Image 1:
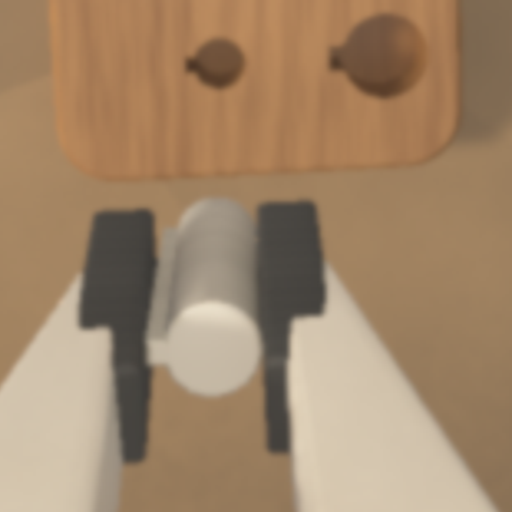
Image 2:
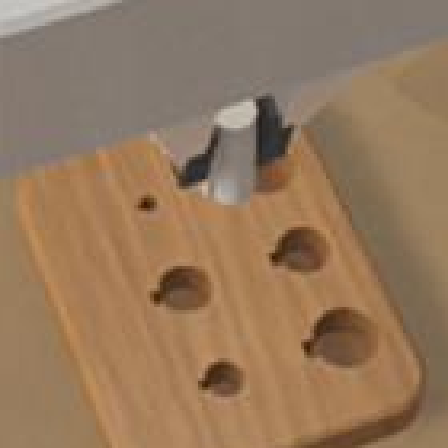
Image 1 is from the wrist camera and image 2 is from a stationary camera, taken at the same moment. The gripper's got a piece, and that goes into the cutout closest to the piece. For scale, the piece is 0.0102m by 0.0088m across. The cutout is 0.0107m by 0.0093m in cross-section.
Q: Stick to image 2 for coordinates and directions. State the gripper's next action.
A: It's lined up and straight, so push it straight in.
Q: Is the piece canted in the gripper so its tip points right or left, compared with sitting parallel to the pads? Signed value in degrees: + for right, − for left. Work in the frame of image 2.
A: 0
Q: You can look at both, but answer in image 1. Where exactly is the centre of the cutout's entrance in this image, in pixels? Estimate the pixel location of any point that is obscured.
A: (219, 63)
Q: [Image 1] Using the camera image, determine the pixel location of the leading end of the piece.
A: (216, 234)
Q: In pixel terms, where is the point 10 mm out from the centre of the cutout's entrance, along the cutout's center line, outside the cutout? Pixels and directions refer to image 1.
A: (219, 77)
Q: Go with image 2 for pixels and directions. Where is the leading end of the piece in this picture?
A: (231, 187)
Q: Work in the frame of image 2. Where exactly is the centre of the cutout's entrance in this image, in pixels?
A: (224, 377)
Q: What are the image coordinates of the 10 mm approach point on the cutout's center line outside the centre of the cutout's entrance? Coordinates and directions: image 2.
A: (225, 356)
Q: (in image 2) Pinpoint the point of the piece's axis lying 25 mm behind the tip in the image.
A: (233, 115)
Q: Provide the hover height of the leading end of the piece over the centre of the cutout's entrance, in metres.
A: 0.0801 m
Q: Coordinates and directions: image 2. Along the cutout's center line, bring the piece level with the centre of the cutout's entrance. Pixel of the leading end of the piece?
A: (224, 376)
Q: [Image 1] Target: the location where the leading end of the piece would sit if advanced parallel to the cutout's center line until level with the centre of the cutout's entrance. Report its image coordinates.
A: (220, 62)
